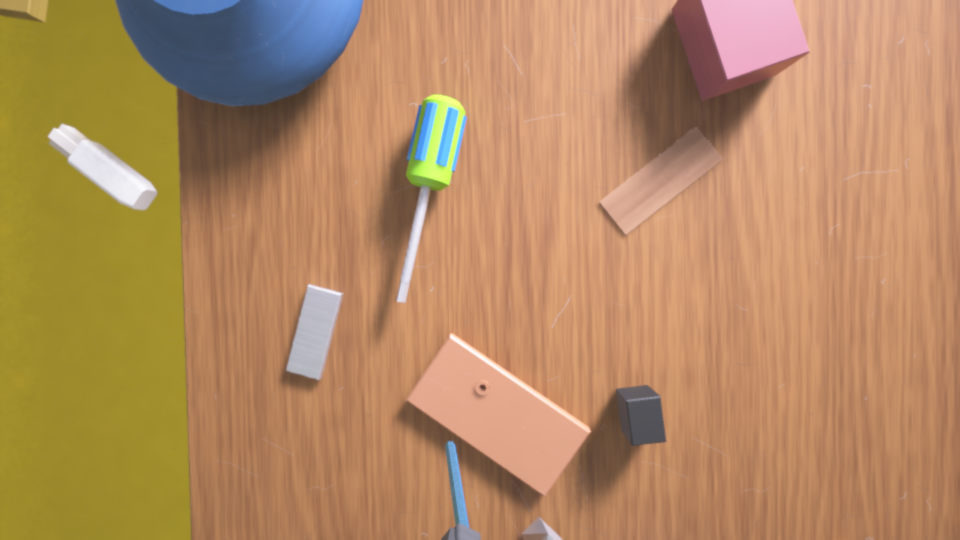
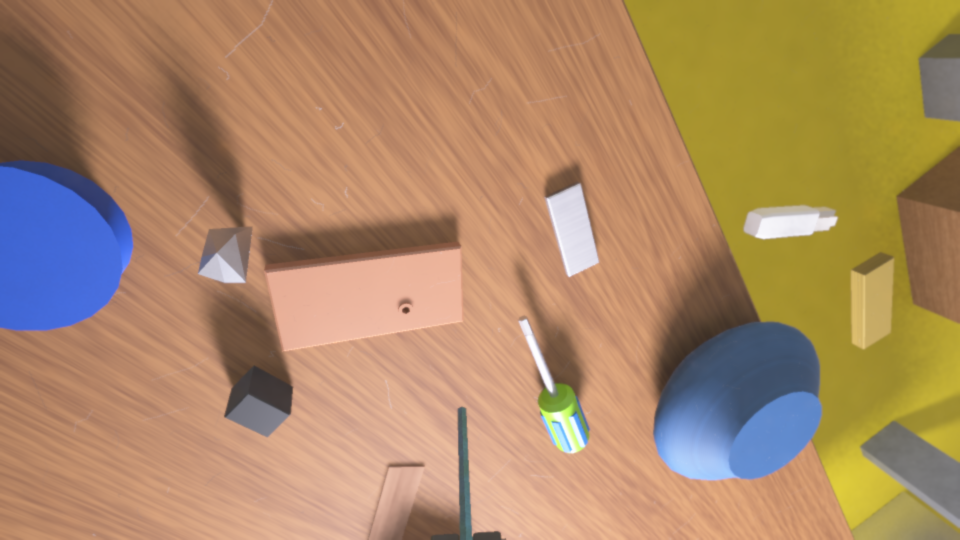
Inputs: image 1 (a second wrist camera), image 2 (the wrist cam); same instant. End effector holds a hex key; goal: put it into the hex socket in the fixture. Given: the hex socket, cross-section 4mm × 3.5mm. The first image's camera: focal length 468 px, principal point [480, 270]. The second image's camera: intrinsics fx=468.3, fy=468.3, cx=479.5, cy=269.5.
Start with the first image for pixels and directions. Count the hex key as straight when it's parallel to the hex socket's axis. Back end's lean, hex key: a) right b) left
a

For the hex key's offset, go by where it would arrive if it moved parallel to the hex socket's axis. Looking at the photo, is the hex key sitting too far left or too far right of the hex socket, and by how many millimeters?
Too far left, 7.2 mm

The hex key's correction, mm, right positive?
7.2 mm

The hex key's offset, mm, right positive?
-7.2 mm

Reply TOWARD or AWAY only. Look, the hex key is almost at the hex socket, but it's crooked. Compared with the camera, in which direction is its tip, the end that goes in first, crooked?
TOWARD

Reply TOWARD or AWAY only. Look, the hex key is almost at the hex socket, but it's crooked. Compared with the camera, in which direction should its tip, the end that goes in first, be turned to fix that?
AWAY

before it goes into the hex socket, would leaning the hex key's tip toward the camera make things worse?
yes
